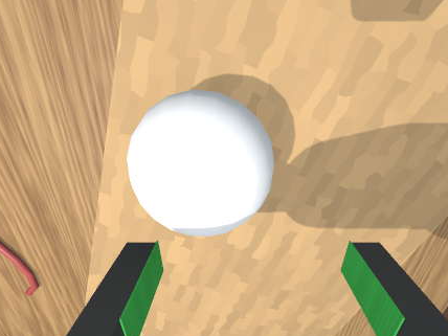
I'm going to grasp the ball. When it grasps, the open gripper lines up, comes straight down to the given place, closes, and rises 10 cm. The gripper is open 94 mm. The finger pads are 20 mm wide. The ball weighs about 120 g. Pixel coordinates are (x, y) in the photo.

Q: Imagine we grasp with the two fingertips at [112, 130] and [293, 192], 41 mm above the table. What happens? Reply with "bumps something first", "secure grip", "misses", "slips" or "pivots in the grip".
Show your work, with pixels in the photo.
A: Way in: clear.
The fingers overlap it by 32 mm from their tips.
Width at the pads: 70 mm
Once gripped, the pads press on it about 10° from head-on.
Weight: about 120 g
Center of mass: [204, 166], 4 mm horizontally from the middle of where it's gripped
The pads can hold that.
Answer: secure grip
